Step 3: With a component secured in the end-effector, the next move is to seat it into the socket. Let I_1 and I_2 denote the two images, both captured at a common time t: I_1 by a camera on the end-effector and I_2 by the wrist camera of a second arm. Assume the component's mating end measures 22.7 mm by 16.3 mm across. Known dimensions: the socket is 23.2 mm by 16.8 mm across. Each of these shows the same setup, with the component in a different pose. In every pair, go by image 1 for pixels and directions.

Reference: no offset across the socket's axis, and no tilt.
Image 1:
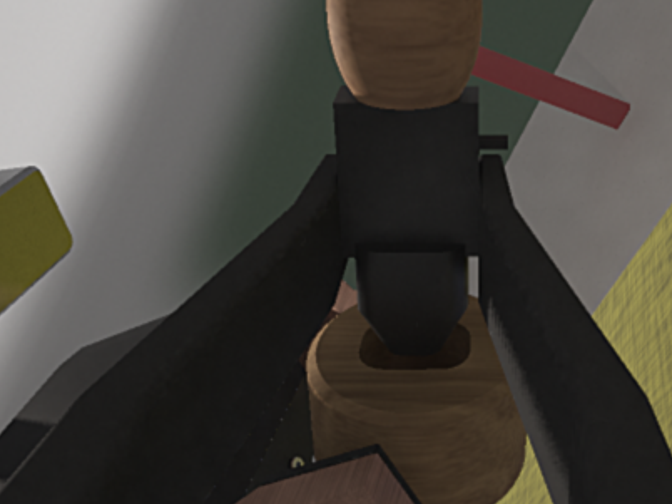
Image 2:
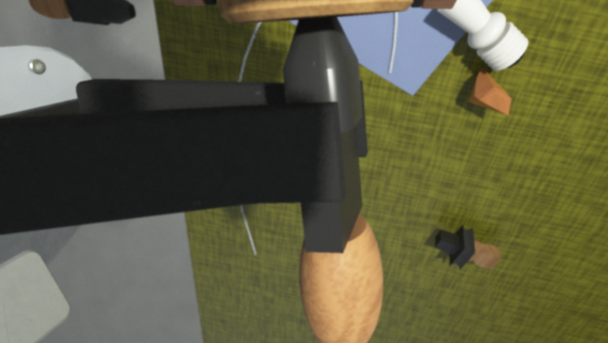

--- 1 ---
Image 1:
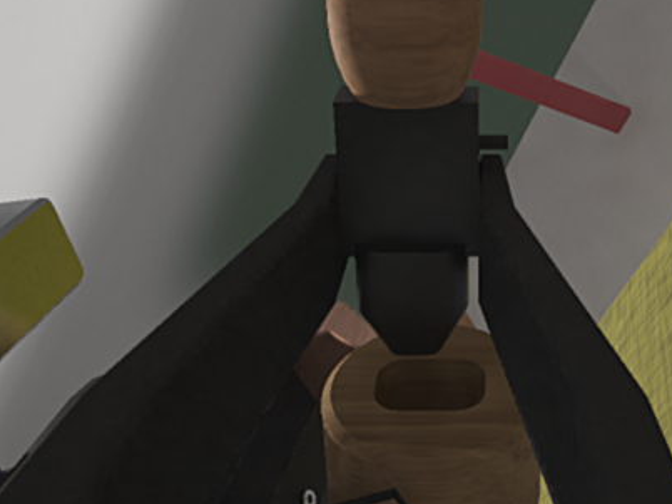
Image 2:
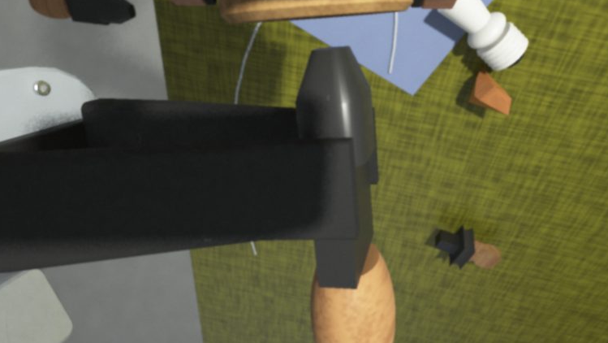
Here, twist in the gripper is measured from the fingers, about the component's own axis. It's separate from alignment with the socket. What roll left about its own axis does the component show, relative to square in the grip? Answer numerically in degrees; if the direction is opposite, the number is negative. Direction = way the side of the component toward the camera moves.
0.0
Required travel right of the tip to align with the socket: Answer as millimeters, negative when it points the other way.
3
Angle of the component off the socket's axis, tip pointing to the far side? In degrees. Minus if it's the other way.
0.0
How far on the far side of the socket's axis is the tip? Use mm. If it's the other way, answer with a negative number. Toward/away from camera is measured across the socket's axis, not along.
4

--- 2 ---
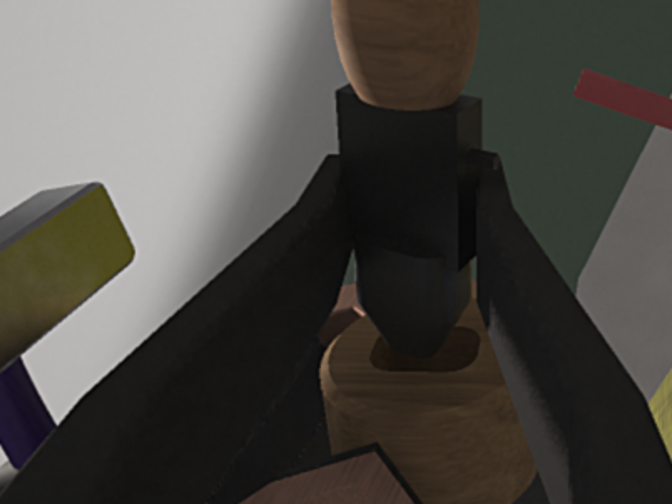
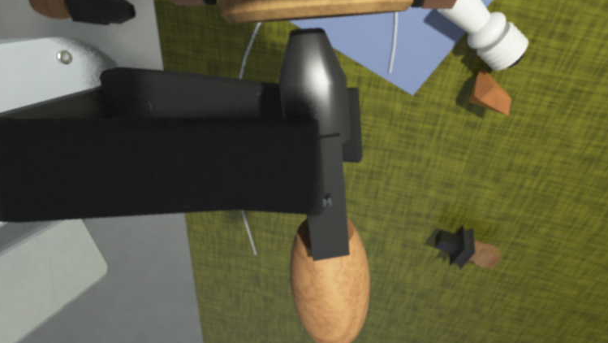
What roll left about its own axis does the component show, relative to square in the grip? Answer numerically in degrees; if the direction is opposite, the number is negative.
28.0
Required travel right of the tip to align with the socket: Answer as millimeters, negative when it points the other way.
2
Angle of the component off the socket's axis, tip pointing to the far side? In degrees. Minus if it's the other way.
2.5
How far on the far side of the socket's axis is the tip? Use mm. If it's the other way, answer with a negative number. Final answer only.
-2

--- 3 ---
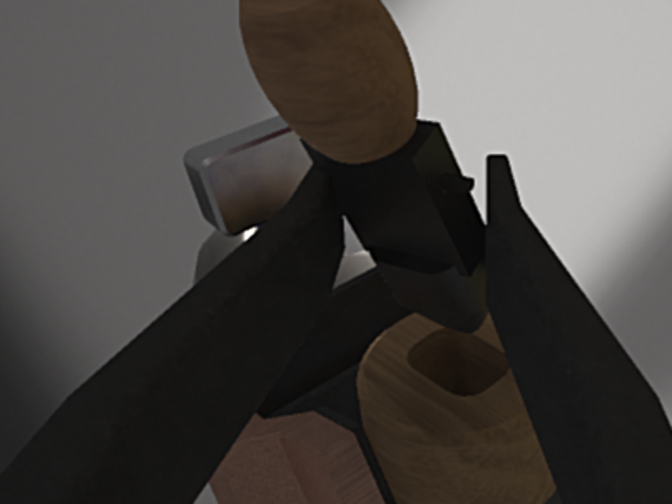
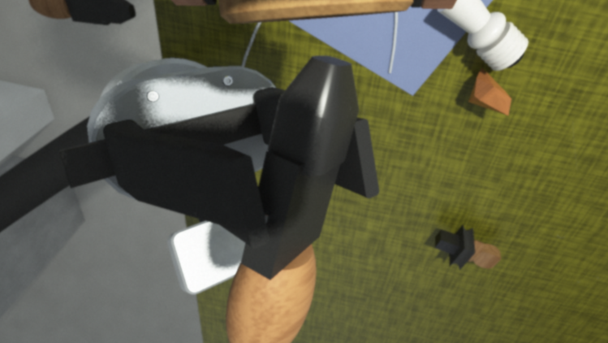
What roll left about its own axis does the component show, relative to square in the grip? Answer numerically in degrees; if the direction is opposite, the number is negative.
29.1
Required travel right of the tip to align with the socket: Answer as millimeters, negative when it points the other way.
-2
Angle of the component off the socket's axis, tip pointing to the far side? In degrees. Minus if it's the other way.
13.1
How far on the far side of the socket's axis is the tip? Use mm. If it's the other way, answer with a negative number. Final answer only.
2
